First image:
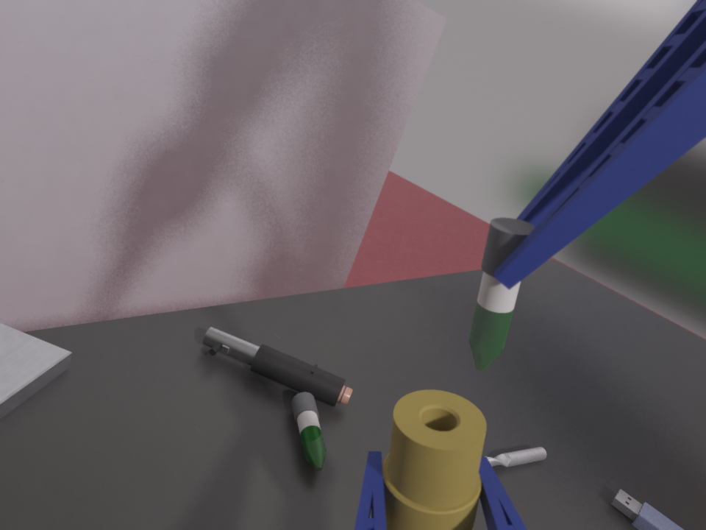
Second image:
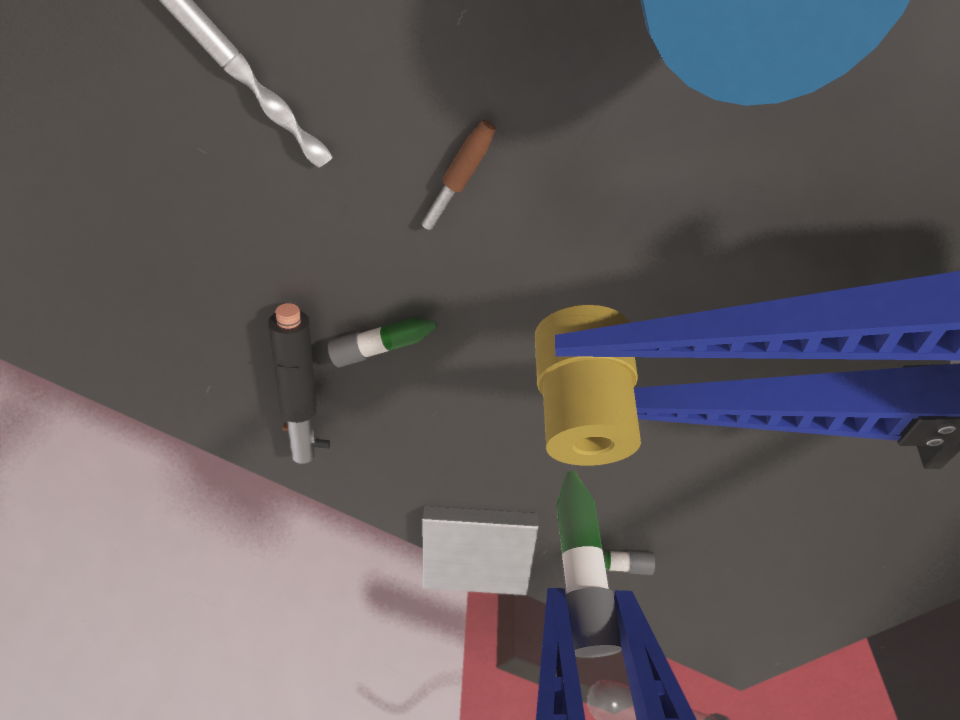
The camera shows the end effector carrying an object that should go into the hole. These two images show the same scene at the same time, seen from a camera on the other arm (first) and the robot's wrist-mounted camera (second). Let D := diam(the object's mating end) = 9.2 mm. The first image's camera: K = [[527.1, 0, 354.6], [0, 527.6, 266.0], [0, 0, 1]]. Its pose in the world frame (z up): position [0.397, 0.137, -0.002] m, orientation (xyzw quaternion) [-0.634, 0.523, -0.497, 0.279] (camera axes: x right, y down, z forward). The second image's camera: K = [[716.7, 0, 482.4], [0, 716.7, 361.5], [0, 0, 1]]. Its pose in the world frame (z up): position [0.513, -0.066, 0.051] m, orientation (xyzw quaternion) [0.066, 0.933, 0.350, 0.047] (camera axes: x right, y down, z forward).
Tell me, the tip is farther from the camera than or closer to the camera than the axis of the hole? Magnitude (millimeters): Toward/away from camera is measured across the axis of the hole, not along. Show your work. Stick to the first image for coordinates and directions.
The first image: tip at (480, 368), hole at (439, 417)
The second image: tip at (570, 472), hole at (593, 446)
Let g be the gap along the axis, d the offset away from the first image's camera, and s the offset to the right in the first image
s ≈ 8.7 mm
In the first image it looks 15.0 mm out along the axis: 0.79 g + 0.61 d - 0.02 s = 15.0
In the second image it looks -6.0 mm across the axis (right is positive): -0.95 d + 0.32 s = -6.0
Solving: g = 12.1 mm, d = 9.2 mm
Answer: 9.2 mm farther
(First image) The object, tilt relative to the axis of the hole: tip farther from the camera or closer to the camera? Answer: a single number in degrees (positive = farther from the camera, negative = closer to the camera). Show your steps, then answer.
If it were straight, the object would be seen about 58° from end-on
It's seen about 56° from end-on
Its back end leans 58 - 56 = 2° closer to the camera, so its tip points farther from the camera
Answer: +2
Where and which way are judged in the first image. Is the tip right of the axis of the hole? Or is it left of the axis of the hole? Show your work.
Tip at (480, 368), hole at (439, 417)
Gap along the axis ≈ 12.0 mm
Pushed straight in, it lands at (474, 404)
Its miss has a component of 32.2 px right
Scale that way ≈ 3.71 px/mm
Offset = 32.2 / 3.71 = 8.7 mm
Answer: Right
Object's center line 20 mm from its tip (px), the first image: (495, 305)
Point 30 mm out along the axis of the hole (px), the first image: (453, 319)
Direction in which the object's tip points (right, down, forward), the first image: [-0.09, 0.90, 0.44]
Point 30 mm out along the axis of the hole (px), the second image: (603, 557)
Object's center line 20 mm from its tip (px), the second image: (582, 551)
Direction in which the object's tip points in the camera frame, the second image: [-0.06, -0.82, 0.57]
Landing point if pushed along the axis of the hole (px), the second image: (567, 429)
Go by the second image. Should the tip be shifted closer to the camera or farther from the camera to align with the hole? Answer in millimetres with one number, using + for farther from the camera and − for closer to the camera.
+11.1
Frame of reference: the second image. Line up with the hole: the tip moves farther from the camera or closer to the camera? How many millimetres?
11.1 mm farther
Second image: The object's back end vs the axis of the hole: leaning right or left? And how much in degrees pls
3° right
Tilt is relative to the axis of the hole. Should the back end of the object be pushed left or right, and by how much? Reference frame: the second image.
Left, 3°
